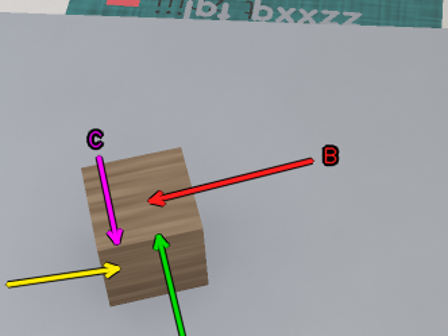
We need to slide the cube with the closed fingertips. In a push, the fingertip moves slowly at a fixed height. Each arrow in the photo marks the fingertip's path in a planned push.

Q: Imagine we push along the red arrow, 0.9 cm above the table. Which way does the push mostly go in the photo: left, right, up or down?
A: left

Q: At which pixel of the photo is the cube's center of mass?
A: (145, 227)

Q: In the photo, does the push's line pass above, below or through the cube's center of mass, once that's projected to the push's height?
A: Above it

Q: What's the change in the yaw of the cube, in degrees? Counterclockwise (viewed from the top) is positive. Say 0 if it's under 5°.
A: 39
